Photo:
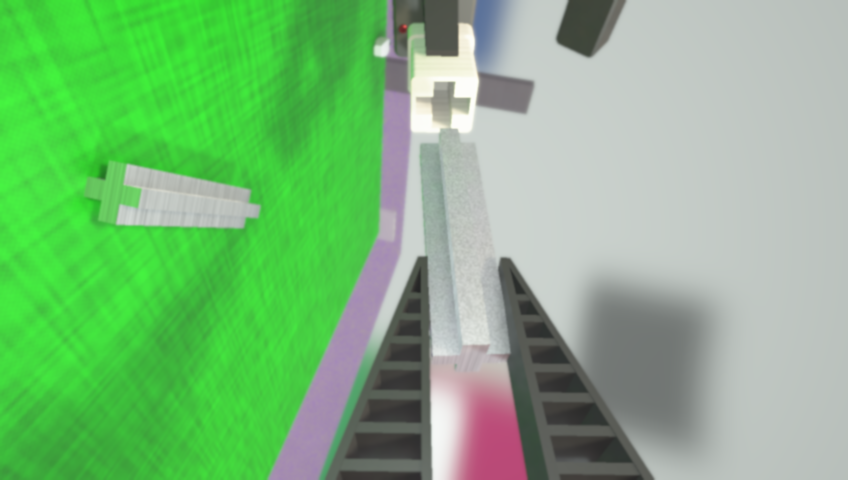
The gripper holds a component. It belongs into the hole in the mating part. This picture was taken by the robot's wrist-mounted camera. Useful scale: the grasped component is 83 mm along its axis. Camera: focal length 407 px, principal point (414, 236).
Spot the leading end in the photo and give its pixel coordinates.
(446, 149)

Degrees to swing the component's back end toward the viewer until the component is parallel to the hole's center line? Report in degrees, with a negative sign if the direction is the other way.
2

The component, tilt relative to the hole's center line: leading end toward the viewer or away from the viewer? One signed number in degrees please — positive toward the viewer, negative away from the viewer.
2

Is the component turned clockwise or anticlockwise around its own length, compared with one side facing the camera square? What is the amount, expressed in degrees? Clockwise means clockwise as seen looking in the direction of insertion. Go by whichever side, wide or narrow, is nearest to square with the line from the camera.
Clockwise, 9°

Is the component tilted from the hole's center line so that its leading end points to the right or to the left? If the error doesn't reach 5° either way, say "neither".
neither

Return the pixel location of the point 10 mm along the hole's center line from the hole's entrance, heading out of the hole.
(444, 120)

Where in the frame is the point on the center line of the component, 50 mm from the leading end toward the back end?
(459, 257)

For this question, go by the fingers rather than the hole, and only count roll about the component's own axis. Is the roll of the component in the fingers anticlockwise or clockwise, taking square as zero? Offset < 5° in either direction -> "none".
none

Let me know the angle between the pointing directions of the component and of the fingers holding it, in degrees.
13°

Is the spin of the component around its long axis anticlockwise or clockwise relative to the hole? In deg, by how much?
0°

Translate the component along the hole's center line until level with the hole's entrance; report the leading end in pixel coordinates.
(443, 111)

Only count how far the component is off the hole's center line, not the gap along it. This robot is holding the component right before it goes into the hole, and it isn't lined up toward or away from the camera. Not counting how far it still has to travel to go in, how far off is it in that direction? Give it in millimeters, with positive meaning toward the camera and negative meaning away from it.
-2.4 mm

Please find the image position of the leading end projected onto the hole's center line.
(446, 144)

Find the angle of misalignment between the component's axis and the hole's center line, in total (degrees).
2°
